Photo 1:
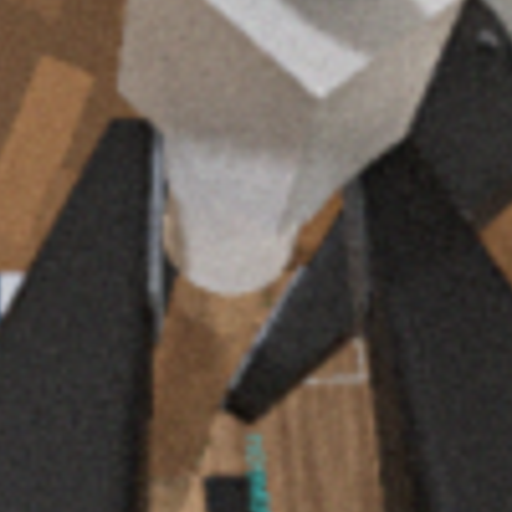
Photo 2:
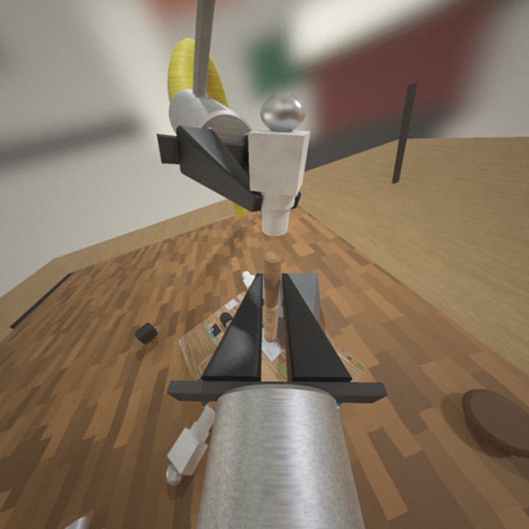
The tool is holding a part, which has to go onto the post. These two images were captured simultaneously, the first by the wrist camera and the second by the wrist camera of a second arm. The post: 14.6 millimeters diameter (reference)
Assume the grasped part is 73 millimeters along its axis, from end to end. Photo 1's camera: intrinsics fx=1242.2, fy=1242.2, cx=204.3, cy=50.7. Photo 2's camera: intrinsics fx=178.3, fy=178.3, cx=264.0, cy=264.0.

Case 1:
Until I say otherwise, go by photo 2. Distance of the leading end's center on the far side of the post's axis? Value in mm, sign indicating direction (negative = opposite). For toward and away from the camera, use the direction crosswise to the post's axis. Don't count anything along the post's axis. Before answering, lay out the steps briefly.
Photo 2: leading end at (274, 229), post at (272, 254)
Photo 1: leading end at (227, 236), post at (222, 284)
Let g be the gap along the axis, d the offset away from photo 2's camera, and s the offset to the right in photo 2
s ≈ 0.7 mm
In photo 2 it looks 18.9 mm out along the axis: 0.76 g + 0.65 d = 18.9
In photo 1 it looks 6.7 mm out along the axis: 0.51 g - 0.83 d + 0.21 s = 6.7
Solving: g = 20.7 mm, d = 4.8 mm
Final answer: 4.8
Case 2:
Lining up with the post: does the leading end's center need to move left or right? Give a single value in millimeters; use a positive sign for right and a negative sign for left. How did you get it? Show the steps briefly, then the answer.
Leading end at (274, 229), post at (272, 254)
Gap along the axis ≈ 20.7 mm
Pushed straight on, it lands at (273, 251)
Its miss has a component of 0.8 px right
Scale that way ≈ 1.22 px/mm
Offset = 0.8 / 1.22 = 0.7 mm
Final answer: -0.7
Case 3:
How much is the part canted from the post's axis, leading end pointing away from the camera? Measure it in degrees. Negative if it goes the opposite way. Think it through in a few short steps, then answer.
If it were straight, the part would be seen about 58° from end-on
It's seen about 60° from end-on
Its back end leans 60 - 58 = 2° farther from the camera, so its leading end points closer to the camera
Final answer: -2
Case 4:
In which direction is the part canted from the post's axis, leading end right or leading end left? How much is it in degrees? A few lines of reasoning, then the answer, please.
Leading end at (274, 229)
50 mm back along its center line: (279, 151)
If it were straight, that would be at (277, 152)
The difference has a component of 2.5 px right
At about 1.79 px/mm, that's 2.5 / 1.79 = 1.4 mm
Its back end leans asin(1.4 / 50) = 2° that way, so its leading end points left
Final answer: left, 2°
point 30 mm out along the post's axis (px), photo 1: (260, 182)
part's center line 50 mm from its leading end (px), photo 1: (287, 14)
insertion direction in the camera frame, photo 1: [-0.17, 0.63, 0.76]
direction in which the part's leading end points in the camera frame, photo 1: [-0.12, 0.62, 0.77]
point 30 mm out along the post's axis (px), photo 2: (273, 221)
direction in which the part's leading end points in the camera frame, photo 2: [-0.02, 0.75, 0.66]
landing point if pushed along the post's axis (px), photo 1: (203, 303)
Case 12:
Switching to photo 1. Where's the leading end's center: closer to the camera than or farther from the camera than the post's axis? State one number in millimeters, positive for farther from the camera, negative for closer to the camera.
-4.4
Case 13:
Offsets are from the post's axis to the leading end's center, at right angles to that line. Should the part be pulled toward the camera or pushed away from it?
pushed
